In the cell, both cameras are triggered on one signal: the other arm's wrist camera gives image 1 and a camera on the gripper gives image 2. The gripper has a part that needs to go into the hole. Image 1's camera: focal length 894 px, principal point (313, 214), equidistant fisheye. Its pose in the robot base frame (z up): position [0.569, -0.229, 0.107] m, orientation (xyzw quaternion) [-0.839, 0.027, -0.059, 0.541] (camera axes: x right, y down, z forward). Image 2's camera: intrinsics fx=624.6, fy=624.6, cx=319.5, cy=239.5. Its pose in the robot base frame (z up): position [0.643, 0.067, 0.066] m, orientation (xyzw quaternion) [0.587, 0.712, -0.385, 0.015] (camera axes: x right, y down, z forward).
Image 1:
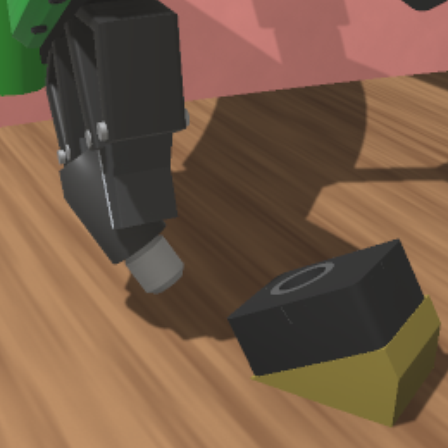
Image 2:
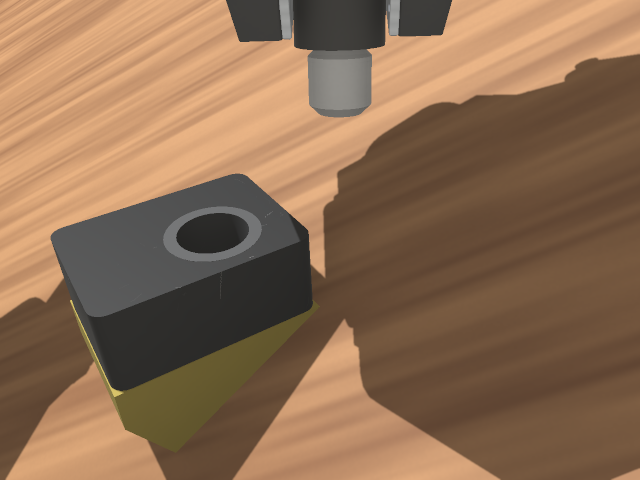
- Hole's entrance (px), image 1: (302, 278)
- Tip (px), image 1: (169, 283)
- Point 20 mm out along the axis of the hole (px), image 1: (271, 211)
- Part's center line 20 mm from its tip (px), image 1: (126, 227)
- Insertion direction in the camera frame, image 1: [0.41, 0.90, 0.15]
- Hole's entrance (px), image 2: (212, 232)
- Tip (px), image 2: (340, 112)
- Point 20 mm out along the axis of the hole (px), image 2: (197, 137)
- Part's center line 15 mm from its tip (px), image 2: (339, 40)
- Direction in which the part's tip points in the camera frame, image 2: [0.02, 0.92, 0.40]
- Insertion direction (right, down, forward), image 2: [0.04, 0.82, 0.57]
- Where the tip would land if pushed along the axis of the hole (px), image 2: (341, 161)
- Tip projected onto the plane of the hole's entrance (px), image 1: (187, 320)

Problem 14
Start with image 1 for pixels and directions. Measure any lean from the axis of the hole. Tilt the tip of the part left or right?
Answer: Left

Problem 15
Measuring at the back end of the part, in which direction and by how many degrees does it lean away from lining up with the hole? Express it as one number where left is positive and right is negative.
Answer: +11°

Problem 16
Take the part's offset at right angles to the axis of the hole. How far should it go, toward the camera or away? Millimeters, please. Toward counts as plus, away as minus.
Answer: +15.4 mm

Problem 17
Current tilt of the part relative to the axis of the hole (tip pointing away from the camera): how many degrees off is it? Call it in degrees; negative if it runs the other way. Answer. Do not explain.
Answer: 3

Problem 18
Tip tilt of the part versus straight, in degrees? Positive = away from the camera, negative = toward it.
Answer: +3°

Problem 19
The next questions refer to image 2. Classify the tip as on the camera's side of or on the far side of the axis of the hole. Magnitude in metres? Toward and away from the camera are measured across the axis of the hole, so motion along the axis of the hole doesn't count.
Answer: 0.0247 m to the far side

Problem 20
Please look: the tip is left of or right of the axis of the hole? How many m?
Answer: 0.0278 m right
